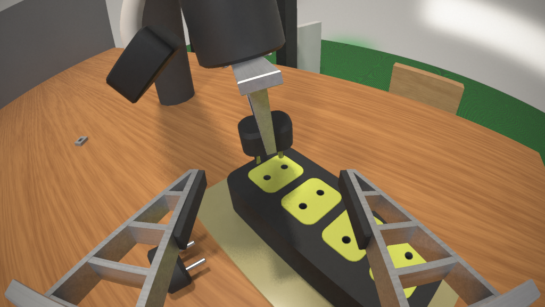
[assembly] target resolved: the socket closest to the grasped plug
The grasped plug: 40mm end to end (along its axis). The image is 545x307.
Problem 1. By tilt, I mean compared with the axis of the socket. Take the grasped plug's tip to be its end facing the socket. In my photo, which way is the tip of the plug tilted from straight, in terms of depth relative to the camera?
Away from the camera

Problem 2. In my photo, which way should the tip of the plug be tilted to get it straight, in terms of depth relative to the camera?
Toward the camera

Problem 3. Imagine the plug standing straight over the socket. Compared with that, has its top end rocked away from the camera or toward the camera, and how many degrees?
Toward the camera, 7.9 degrees.

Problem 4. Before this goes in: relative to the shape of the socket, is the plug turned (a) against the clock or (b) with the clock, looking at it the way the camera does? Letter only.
b

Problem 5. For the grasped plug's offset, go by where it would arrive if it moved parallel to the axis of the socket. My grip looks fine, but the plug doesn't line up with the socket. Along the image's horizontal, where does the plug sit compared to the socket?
To the left of it.

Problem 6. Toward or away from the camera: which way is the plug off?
Away from the camera
